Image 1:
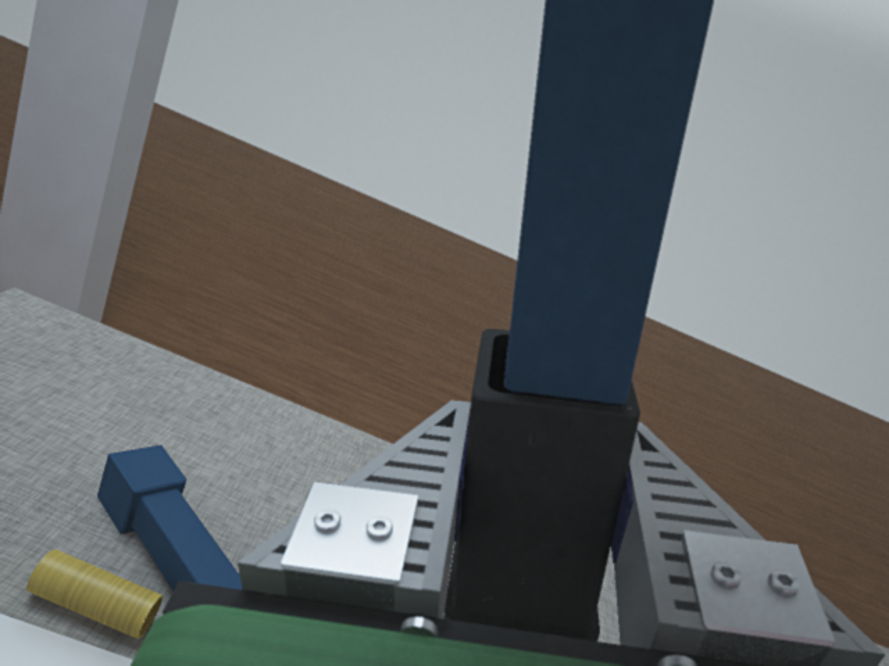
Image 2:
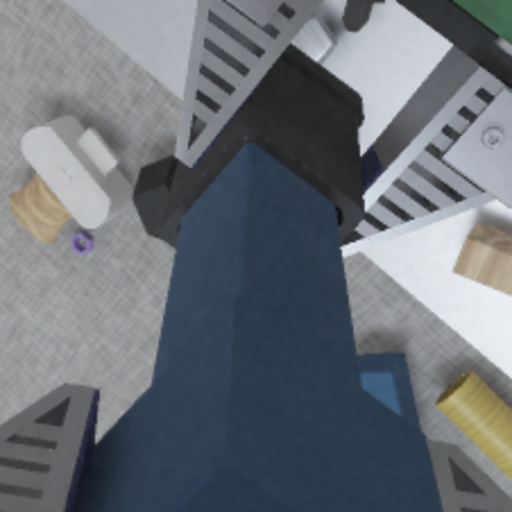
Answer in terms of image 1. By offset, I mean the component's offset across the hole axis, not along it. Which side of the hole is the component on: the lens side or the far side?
the lens side

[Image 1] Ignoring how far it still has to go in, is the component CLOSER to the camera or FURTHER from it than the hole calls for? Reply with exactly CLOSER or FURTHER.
CLOSER

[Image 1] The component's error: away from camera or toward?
Toward the camera.

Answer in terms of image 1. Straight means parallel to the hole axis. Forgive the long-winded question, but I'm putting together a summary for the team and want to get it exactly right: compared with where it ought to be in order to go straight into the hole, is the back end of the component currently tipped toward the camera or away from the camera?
Toward

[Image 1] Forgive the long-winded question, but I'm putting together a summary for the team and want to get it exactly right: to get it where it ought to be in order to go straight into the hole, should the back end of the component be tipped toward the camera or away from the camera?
Away

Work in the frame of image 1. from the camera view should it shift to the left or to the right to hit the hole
to the left

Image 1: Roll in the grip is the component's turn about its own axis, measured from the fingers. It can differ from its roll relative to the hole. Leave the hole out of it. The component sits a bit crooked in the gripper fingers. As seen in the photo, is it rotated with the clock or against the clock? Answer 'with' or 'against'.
with

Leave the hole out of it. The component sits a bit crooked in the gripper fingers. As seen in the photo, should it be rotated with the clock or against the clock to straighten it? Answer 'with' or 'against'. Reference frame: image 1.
against
